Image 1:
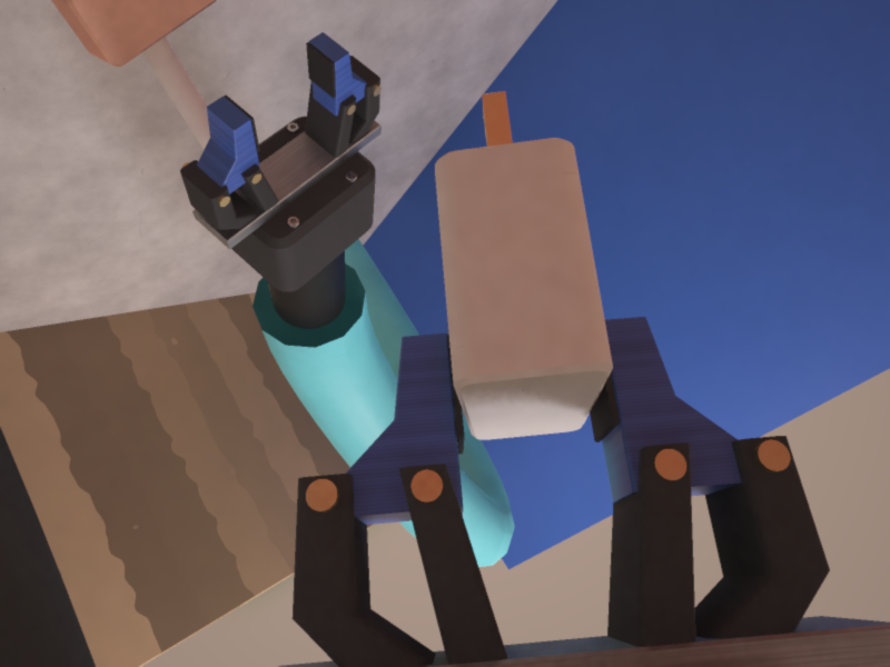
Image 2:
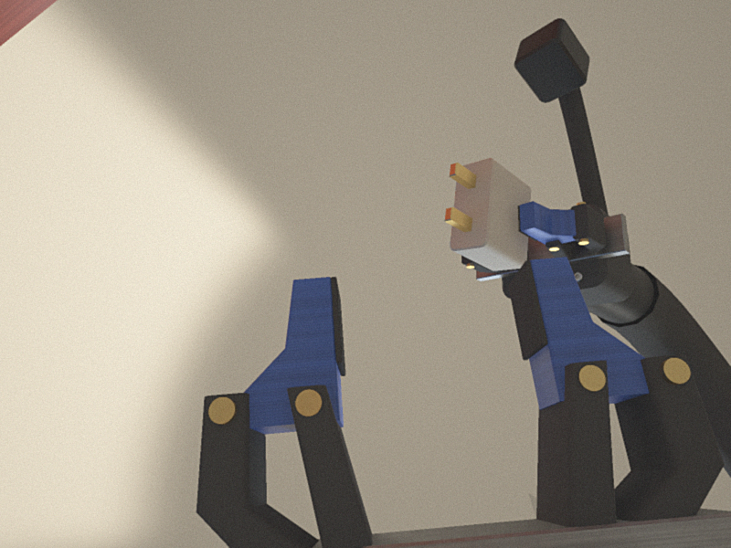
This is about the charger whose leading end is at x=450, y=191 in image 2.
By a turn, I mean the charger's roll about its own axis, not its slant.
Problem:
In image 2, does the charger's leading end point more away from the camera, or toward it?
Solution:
toward
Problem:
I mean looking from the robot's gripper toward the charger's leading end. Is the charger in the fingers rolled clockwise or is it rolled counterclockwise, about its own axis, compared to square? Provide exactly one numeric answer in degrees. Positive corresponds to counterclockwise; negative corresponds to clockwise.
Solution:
+5
